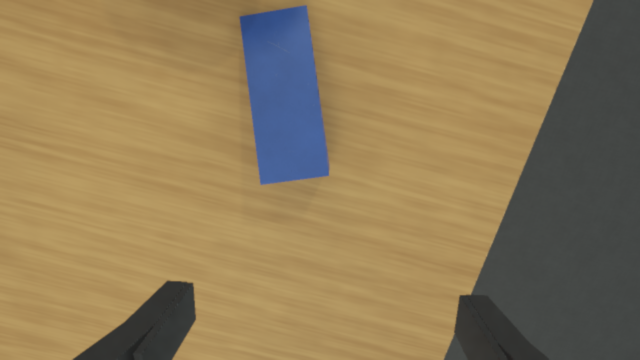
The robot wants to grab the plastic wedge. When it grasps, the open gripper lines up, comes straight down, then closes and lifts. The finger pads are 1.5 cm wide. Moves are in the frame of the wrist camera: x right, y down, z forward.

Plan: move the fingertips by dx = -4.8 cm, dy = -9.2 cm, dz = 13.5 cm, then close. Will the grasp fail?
Yes

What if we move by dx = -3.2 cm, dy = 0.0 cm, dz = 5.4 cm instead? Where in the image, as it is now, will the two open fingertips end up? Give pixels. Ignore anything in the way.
(171, 263) and (350, 271)

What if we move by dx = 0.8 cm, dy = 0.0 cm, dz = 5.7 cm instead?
(250, 262) and (428, 270)

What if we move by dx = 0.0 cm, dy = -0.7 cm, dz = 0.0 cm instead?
(195, 282) and (456, 294)
